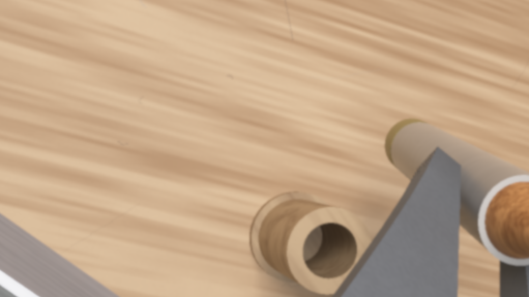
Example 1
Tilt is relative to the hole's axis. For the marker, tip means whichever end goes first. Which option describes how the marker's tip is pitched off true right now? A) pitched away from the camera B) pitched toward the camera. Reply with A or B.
A
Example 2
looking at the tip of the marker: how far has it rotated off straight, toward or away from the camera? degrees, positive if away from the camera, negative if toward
+9°
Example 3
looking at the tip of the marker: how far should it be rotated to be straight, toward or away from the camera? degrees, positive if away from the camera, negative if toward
-9°
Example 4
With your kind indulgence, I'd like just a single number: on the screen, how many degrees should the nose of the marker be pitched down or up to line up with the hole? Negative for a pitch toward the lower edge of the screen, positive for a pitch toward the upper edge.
-8°
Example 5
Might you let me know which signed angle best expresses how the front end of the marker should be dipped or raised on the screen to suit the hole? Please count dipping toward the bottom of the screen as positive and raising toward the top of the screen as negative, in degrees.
+8°
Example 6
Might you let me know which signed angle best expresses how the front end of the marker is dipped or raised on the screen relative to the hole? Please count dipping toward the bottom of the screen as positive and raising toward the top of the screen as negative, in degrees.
-8°
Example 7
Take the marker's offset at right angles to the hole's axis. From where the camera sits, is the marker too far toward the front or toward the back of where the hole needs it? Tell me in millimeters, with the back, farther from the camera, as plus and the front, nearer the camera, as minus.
+14 mm
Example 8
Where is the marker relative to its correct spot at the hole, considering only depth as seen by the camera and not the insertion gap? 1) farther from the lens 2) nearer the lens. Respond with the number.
1
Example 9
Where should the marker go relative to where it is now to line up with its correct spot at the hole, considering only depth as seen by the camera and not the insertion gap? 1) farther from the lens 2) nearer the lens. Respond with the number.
2
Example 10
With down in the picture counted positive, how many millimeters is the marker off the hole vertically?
-30 mm
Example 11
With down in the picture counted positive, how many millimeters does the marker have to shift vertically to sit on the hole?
30 mm
